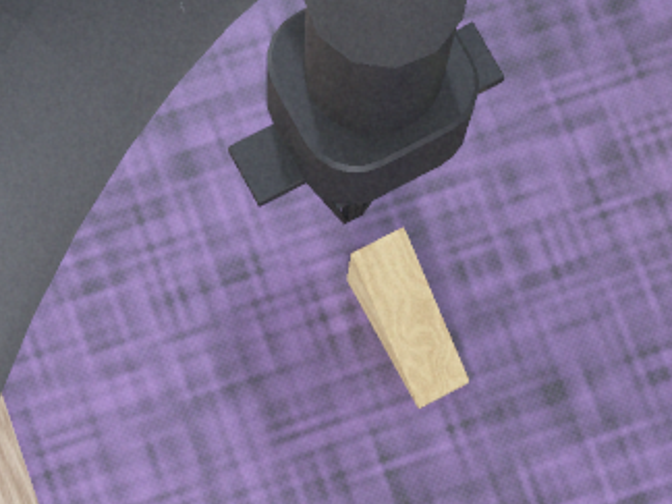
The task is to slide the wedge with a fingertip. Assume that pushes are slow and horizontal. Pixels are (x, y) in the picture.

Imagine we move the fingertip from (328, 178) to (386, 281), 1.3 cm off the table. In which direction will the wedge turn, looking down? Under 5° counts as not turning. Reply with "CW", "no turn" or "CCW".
no turn

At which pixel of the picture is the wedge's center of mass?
(399, 304)

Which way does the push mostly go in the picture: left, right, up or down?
down
